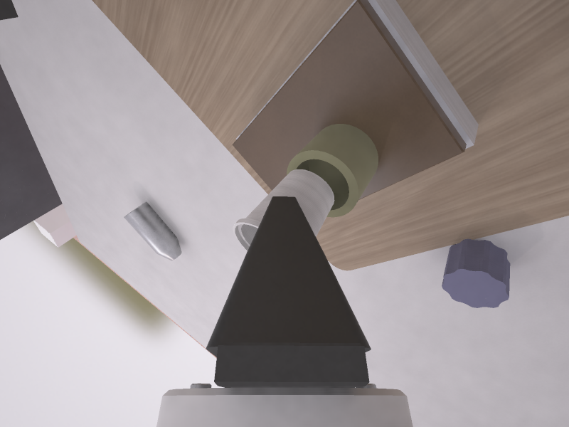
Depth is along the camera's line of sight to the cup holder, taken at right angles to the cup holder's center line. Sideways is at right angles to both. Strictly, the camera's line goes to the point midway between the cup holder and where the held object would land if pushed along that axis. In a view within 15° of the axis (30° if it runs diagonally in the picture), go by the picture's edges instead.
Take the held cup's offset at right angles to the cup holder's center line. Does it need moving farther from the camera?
No.

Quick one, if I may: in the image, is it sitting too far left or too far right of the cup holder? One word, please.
left

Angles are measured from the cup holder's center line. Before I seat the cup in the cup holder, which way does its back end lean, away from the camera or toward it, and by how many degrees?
Away from the camera, by 10 degrees.

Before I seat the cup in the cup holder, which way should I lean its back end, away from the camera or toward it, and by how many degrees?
Toward the camera, by 10 degrees.
